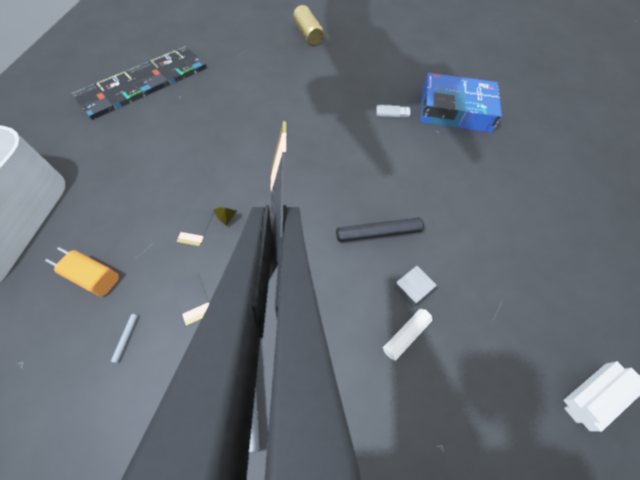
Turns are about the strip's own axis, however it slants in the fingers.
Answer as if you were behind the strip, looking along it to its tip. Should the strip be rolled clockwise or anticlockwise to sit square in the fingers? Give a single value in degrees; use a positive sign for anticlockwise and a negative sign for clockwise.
14

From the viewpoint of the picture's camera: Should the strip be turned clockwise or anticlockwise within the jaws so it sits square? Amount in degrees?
14 degrees anticlockwise

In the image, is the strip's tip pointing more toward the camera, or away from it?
Away
